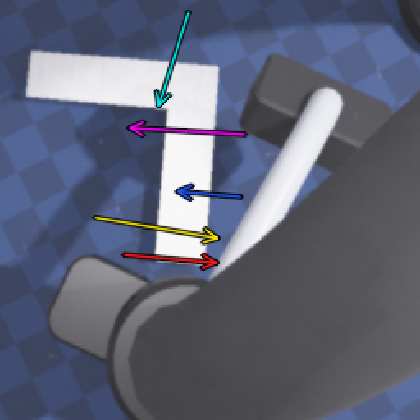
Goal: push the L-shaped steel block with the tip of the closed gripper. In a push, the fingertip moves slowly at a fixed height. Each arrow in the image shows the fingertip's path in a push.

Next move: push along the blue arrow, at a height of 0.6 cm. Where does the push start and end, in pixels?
From [240, 196] to [178, 191]

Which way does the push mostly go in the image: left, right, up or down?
left

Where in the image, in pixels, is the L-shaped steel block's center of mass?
[150, 128]

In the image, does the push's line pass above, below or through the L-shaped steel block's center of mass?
Below it

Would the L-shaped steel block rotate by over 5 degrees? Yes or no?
Yes
